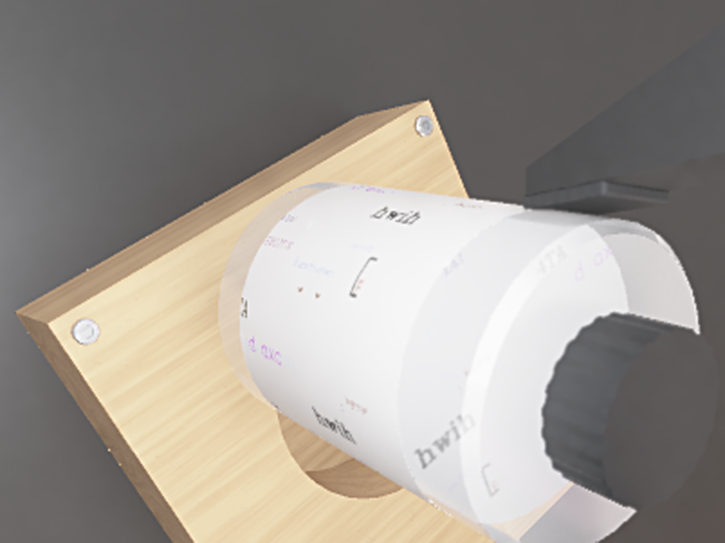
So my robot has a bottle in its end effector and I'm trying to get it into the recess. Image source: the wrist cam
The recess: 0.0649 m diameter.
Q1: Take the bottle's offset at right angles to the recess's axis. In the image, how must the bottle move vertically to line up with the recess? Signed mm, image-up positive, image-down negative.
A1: -18.9 mm
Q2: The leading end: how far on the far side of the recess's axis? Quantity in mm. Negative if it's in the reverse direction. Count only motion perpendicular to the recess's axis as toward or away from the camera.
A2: -29.8
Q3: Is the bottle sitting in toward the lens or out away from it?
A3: in
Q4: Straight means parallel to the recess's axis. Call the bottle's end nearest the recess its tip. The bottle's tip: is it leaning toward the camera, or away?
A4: toward
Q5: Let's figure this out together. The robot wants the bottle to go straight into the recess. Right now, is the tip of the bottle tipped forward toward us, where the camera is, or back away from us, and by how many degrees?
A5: Forward toward us, 3.5 degrees.
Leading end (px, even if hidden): x=324, y=300
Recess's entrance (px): x=380, y=384
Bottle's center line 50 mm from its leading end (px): x=457, y=347
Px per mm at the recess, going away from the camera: 2.9
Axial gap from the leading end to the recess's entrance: 12.0 mm
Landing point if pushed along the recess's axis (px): x=301, y=297
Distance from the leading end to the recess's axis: 35.3 mm
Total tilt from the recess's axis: 7.8°
